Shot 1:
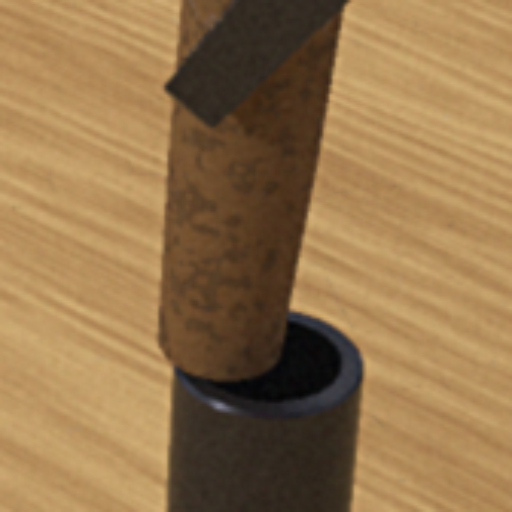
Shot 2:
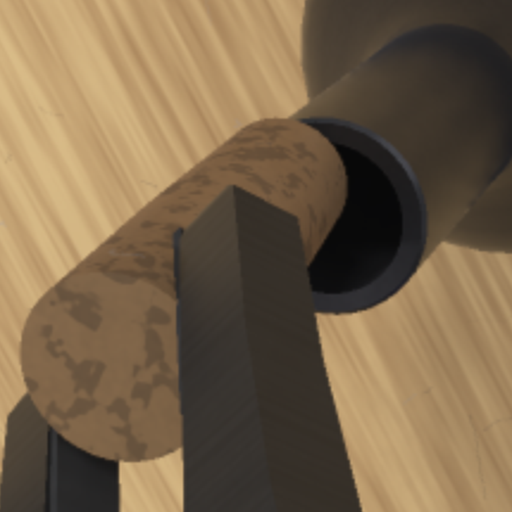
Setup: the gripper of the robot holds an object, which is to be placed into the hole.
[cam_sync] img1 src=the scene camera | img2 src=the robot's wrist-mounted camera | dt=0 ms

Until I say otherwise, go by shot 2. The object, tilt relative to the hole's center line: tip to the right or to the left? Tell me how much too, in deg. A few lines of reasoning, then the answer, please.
Tip at (281,181)
30 mm back along its center line: (173,304)
If it were straight, that would be at (156,285)
The difference has a component of 16.5 px to the right
At about 12.51 px/mm, that's 16.5 / 12.51 = 1.3 mm
Its back end leans asin(1.3 / 30) = 2° that way, so its tip points to the left
Final answer: 2° left
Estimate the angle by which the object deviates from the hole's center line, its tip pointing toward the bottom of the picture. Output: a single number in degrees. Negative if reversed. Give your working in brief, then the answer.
Tip at (281,181)
30 mm back along its center line: (173,304)
If it were straight, that would be at (156,285)
The difference has a component of 16.8 px toward the bottom of the picture
At about 12.46 px/mm, that's 16.8 / 12.46 = 1.3 mm
Its back end leans asin(1.3 / 30) = 2° that way, so its tip points toward the top of the picture
Final answer: -2
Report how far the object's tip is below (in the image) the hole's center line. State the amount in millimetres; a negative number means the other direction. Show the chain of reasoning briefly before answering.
Tip at (281,181), hole at (325,218)
Gap along the axis ≈ 0.5 mm
Pushed straight in, it lands at (283,180)
Its miss has a component of 33.1 px toward the top of the picture
Scale that way ≈ 10.78 px/mm
Offset = 33.1 / 10.78 = 3.1 mm
Final answer: -3.1
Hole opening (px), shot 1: (268,359)
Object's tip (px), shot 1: (219,342)
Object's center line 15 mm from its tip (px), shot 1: (235,212)
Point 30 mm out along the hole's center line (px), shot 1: (287,84)
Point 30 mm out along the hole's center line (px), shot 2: (207,328)
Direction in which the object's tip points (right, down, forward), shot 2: [0.36, -0.36, 0.86]
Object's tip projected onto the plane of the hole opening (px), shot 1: (219,347)
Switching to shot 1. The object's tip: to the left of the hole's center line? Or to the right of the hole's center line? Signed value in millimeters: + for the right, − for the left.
-4.8
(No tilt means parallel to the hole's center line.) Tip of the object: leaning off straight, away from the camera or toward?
Away
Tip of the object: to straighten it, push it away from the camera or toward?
Toward
